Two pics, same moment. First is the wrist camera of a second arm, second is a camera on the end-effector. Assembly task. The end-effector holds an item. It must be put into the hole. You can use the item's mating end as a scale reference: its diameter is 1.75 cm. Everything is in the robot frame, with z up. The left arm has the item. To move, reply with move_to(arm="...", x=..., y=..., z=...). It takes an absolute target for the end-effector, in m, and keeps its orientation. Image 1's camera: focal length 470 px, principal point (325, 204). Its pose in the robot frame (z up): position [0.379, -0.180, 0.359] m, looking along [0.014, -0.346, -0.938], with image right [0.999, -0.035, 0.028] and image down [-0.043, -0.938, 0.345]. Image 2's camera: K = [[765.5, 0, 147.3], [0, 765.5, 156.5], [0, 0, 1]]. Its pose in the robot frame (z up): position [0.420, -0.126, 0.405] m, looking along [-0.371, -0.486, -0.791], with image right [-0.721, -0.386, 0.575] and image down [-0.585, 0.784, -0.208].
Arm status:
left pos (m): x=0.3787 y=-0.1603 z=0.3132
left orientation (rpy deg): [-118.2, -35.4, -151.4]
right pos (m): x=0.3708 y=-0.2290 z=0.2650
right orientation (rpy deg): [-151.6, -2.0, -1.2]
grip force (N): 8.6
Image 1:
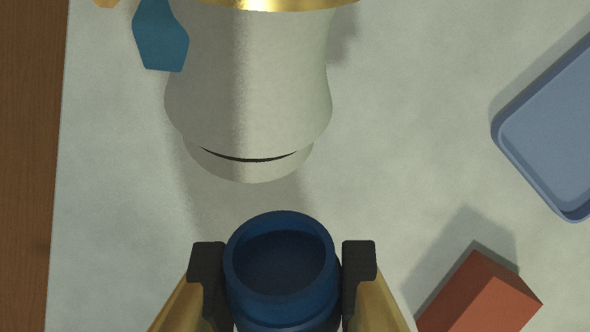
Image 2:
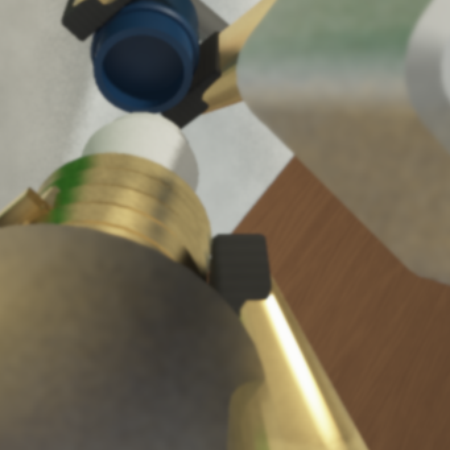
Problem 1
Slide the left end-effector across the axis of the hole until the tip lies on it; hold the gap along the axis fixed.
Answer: move_to(arm="left", x=0.3798, y=-0.1595, z=0.3119)

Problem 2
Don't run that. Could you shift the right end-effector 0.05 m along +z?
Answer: move_to(arm="right", x=0.3708, y=-0.2290, z=0.3150)
